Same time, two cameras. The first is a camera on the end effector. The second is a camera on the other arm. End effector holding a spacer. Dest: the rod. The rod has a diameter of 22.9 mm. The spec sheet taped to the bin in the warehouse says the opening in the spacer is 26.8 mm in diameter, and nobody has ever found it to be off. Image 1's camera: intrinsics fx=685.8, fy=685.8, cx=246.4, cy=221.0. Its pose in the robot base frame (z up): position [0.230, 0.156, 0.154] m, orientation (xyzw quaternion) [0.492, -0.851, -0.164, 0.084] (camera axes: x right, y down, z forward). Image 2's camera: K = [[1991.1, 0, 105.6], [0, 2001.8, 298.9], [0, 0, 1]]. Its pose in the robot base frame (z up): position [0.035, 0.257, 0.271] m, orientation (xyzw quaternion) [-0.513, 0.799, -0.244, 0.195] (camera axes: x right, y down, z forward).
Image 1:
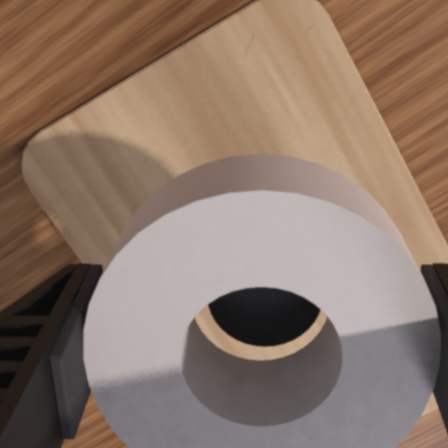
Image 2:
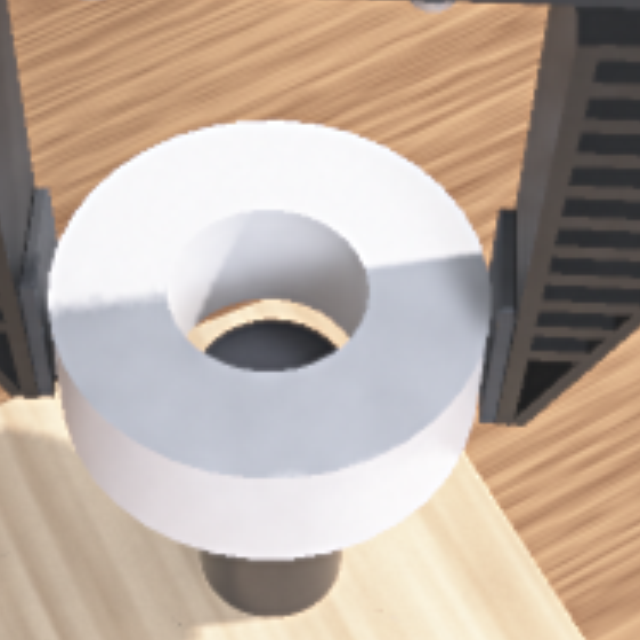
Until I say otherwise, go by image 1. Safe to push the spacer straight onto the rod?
Yes. It's lined up and straight, so guide it straight on.
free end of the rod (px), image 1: (265,296)
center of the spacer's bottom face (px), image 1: (260,300)
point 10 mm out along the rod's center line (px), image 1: (265,321)
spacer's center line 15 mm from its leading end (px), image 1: (261,341)
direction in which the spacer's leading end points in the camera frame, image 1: [0.01, -0.36, 0.93]
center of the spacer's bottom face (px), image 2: (266,375)
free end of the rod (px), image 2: (272,384)
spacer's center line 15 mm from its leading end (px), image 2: (267,313)
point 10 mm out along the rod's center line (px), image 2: (273,344)
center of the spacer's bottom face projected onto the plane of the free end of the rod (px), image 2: (266,383)
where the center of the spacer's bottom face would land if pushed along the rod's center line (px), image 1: (260,295)
